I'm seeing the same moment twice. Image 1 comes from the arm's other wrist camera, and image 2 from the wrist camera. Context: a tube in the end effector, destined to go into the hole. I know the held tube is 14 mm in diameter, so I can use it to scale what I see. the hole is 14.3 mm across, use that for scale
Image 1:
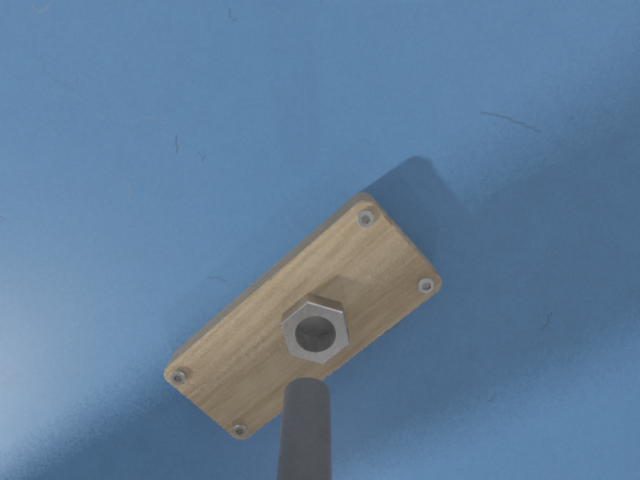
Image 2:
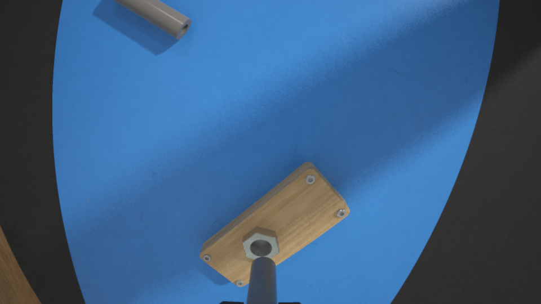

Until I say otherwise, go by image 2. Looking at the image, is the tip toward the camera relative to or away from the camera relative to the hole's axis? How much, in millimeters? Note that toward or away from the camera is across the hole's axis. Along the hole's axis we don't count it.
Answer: 5.9 mm toward

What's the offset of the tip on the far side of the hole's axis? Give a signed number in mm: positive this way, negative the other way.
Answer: -5.9

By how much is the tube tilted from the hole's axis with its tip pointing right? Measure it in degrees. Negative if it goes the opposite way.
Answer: +1

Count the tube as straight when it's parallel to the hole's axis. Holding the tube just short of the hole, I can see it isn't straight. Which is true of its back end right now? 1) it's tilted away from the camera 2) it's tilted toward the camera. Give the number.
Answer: 2

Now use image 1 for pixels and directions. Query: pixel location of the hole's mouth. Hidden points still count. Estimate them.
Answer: [315, 334]

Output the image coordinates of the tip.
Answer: [307, 393]

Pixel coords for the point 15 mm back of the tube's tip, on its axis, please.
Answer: [305, 437]

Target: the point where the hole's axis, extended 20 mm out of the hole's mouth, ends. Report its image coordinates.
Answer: [314, 367]

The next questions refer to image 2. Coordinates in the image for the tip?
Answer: [263, 267]

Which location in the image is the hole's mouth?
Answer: [260, 248]

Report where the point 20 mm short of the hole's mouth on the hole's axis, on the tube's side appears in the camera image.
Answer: [259, 268]

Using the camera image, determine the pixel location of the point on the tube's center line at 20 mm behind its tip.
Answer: [262, 287]

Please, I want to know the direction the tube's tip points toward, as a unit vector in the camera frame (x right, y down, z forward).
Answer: [0.00, -0.11, 0.99]

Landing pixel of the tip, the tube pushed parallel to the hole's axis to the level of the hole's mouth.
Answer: [264, 241]

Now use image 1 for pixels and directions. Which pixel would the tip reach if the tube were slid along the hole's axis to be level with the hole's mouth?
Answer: [309, 349]

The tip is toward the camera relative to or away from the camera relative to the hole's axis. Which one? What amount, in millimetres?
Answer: 5.9 mm away
